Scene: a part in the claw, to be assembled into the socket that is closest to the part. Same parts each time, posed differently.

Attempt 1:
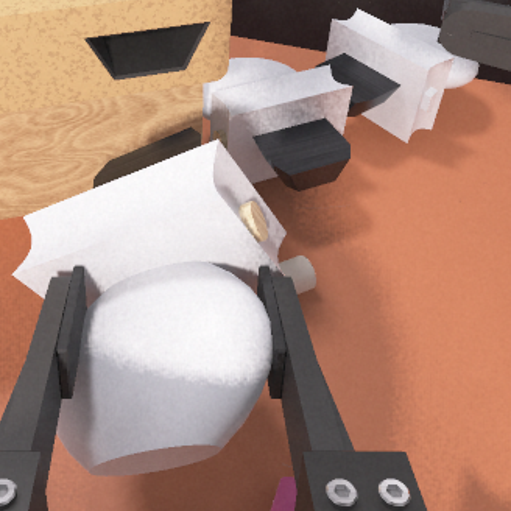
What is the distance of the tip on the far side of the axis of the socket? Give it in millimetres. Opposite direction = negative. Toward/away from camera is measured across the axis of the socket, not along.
+13.2
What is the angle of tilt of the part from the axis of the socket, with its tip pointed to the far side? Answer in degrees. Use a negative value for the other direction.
-2.0
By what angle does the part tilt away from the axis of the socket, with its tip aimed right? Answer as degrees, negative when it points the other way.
+14.8
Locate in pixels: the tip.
(158, 155)
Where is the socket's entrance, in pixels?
(149, 53)
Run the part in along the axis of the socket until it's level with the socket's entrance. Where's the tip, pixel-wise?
(136, 94)
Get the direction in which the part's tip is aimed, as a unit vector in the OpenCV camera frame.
[0.00, -0.73, 0.69]

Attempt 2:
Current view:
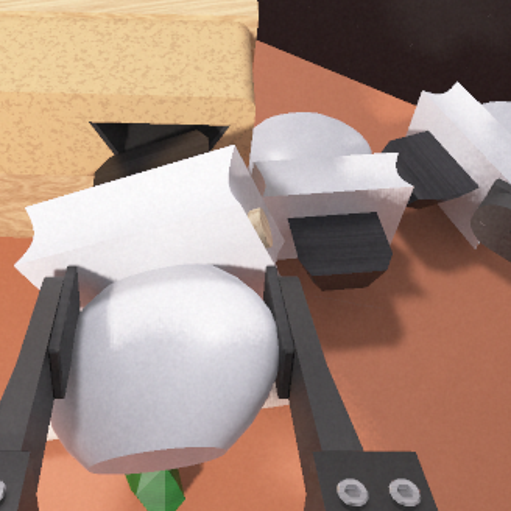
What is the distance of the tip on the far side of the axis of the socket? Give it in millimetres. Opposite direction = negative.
+2.9
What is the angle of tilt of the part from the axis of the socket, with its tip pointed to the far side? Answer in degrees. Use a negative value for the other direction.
-0.1
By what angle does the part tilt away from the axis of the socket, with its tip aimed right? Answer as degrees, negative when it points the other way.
-2.2
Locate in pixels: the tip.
(160, 155)
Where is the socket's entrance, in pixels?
(159, 144)
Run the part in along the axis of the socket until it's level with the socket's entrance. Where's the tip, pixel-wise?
(160, 151)
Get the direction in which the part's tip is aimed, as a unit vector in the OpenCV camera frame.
[0.00, -0.73, 0.69]

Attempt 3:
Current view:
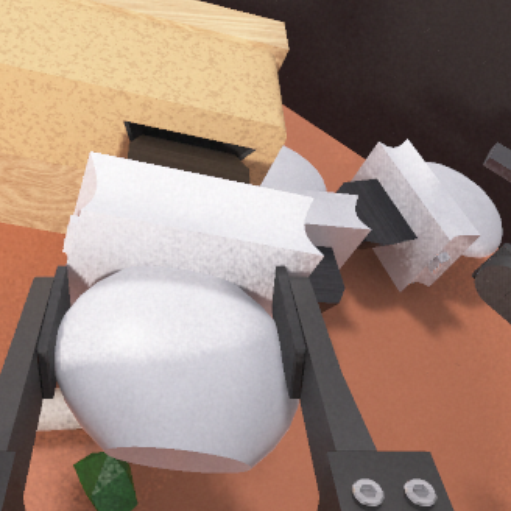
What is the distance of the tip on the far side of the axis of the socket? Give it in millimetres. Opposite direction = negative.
-0.3
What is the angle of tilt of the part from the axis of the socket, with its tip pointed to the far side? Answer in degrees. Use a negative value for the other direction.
0.0
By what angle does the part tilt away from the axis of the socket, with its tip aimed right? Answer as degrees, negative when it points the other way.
0.0
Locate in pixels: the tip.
(183, 156)
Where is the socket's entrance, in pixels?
(183, 154)
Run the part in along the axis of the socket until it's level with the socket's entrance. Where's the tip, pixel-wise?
(183, 154)
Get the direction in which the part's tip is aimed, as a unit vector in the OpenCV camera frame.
[0.02, -0.72, 0.70]

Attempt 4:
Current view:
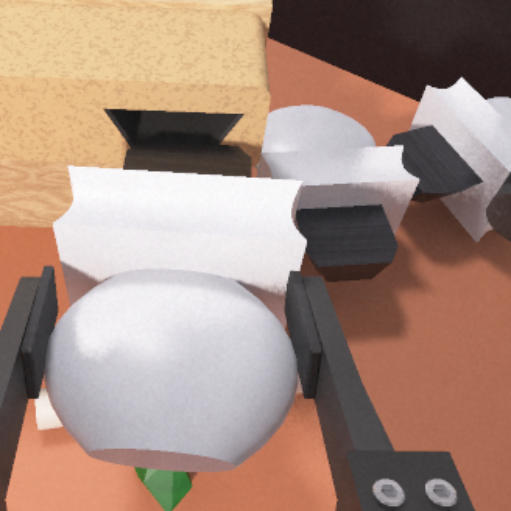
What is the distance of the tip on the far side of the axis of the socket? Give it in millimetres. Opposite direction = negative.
+5.1
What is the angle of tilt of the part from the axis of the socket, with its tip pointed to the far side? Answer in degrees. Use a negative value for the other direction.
-0.1
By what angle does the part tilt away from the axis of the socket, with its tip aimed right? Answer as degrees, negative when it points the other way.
+2.8
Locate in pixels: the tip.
(189, 155)
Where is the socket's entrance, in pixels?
(172, 132)
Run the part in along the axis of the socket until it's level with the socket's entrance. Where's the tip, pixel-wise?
(189, 145)
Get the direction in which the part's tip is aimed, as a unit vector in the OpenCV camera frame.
[0.09, -0.72, 0.68]

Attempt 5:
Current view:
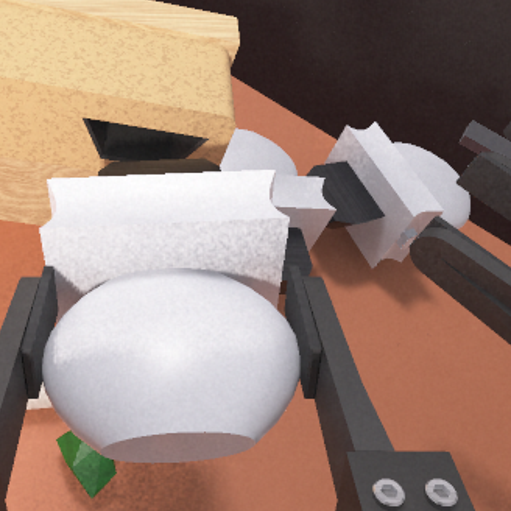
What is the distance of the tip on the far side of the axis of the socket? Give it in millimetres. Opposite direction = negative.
-2.1
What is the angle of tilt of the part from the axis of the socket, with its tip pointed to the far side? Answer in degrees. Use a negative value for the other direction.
+9.2
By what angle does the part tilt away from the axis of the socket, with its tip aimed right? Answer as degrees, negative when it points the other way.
-3.0
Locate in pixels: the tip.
(158, 174)
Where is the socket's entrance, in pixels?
(141, 146)
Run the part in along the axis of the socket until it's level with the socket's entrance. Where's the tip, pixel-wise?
(159, 142)
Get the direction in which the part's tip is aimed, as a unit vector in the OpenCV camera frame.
[-0.06, -0.61, 0.79]

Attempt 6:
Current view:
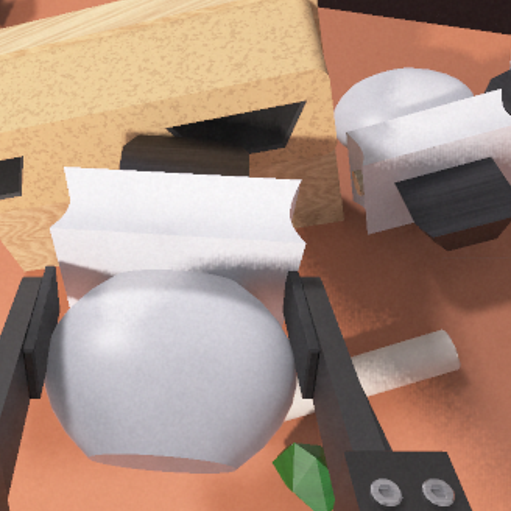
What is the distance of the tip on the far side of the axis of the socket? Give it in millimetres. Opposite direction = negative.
+3.4
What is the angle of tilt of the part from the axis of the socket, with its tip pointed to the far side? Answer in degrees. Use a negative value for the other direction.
-2.8
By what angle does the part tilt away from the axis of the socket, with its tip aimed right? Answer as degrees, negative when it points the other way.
+4.5
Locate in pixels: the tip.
(186, 149)
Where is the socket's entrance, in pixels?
(240, 135)
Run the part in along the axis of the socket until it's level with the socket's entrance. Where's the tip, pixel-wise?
(186, 146)
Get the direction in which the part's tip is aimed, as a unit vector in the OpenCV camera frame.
[0.07, -0.76, 0.64]

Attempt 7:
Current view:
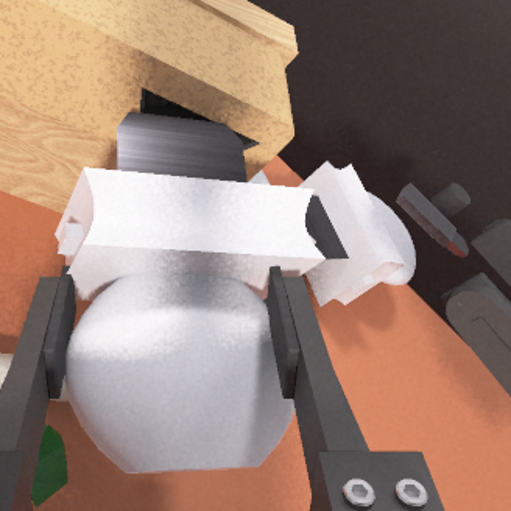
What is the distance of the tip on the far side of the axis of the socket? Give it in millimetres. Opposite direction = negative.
-7.1
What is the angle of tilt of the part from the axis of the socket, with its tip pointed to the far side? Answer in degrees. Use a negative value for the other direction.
-16.7
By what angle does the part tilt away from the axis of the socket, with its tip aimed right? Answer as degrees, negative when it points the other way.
-4.5
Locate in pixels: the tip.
(172, 127)
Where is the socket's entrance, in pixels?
(188, 134)
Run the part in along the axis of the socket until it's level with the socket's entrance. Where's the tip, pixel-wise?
(172, 116)
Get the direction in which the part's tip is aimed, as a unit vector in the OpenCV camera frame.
[-0.05, -0.89, 0.46]

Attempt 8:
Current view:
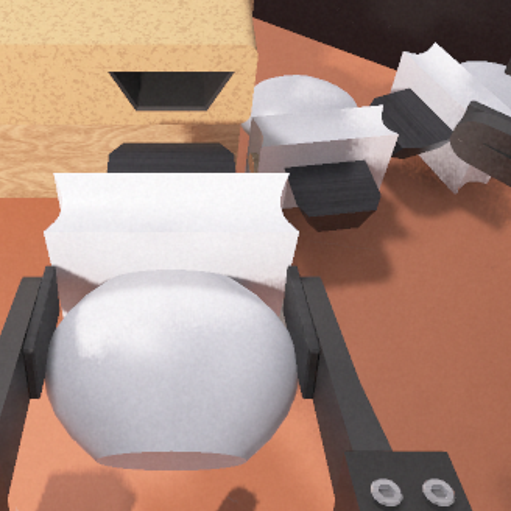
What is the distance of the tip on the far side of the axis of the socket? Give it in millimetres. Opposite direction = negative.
0.0
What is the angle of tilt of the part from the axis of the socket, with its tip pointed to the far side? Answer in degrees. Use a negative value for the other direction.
0.0
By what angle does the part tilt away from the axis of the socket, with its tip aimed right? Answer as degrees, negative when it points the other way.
0.0
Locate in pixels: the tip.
(171, 155)
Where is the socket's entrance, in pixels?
(171, 91)
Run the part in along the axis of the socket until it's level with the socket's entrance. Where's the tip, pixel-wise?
(171, 91)
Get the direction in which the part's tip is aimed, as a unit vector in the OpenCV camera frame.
[0.00, -0.73, 0.69]
